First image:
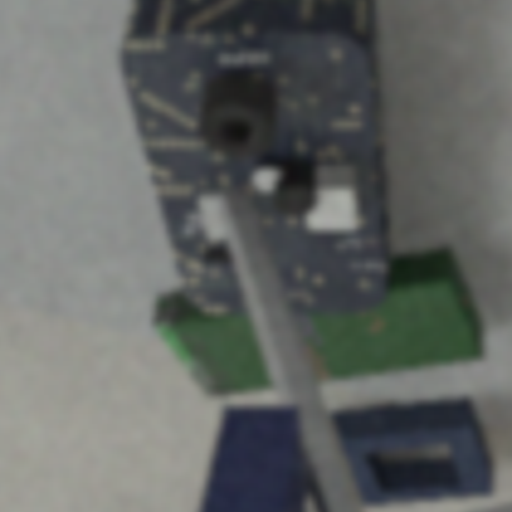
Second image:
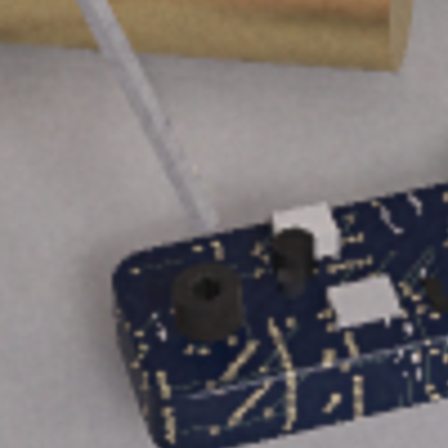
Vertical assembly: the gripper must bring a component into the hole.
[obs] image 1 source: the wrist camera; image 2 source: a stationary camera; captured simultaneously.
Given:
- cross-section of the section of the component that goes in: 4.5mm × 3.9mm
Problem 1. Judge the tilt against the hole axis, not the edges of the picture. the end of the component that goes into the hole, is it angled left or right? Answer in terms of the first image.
left
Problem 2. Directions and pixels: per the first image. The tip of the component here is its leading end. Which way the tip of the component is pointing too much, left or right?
It points too much to the left.
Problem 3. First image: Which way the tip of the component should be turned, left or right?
It should be turned to the right.
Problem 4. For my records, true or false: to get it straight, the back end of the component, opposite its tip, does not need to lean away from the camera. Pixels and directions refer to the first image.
False
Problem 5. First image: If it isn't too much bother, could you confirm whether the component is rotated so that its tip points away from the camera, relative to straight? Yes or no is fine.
Yes
